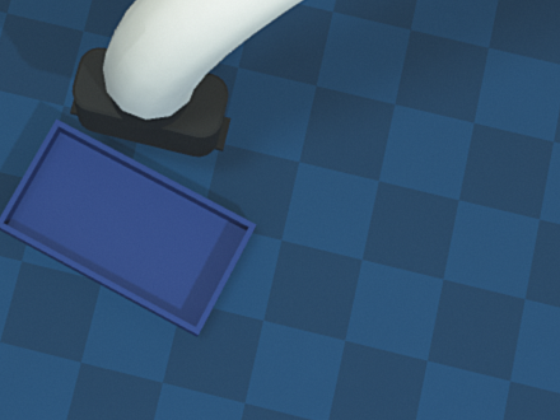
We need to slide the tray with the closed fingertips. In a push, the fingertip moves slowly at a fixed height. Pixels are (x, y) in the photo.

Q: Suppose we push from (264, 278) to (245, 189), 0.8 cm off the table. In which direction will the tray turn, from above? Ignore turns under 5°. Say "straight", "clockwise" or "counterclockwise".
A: counterclockwise
